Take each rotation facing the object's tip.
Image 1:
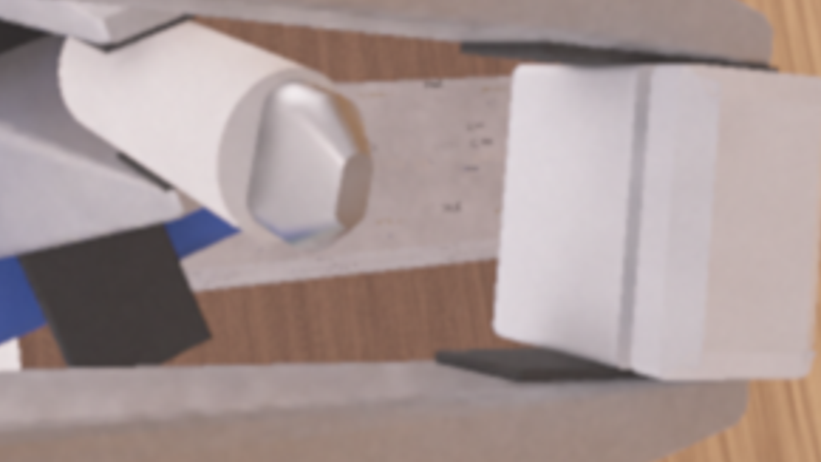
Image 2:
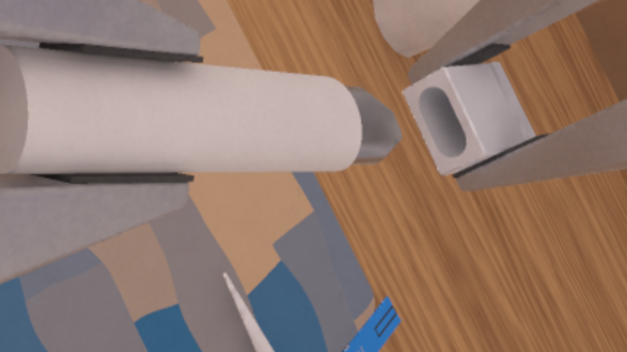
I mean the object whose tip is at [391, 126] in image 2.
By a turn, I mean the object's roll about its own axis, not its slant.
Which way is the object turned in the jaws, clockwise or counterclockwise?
Clockwise
